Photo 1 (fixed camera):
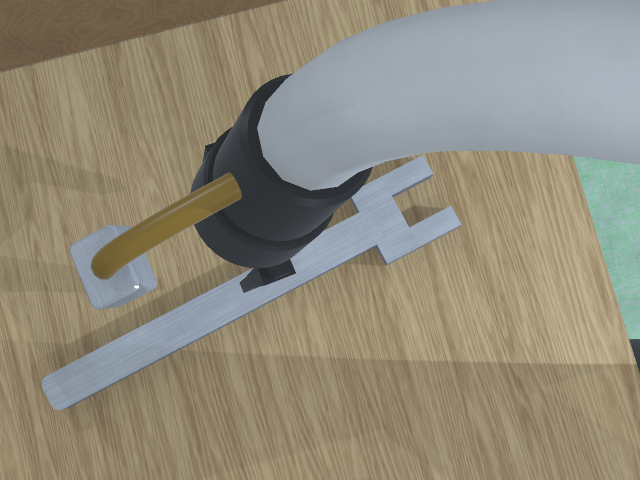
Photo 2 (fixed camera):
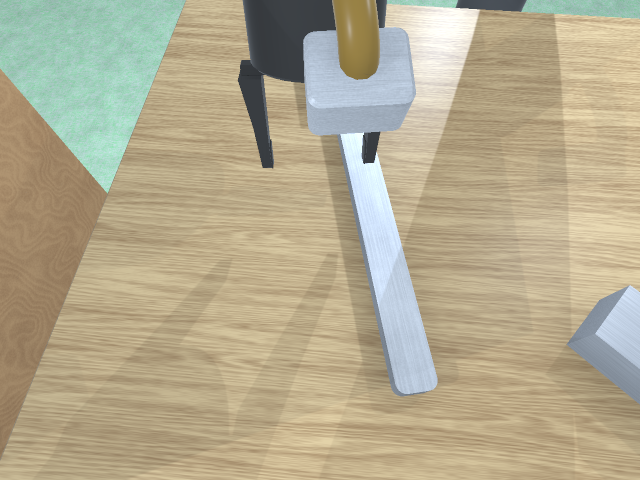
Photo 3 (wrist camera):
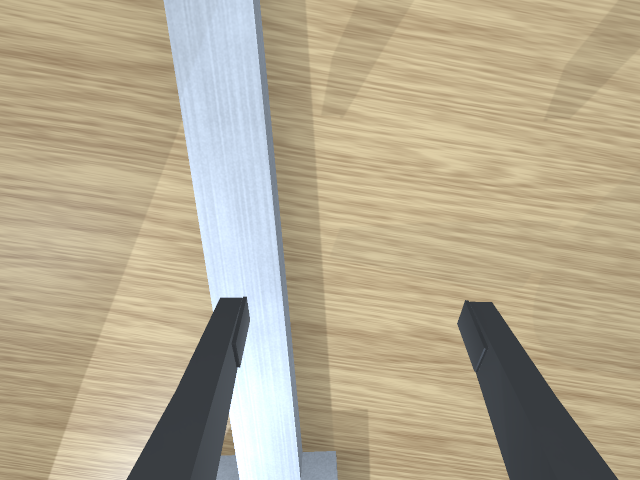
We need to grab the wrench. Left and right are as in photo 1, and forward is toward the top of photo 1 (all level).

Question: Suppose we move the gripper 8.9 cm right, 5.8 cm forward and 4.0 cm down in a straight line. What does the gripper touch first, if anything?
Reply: The wrench
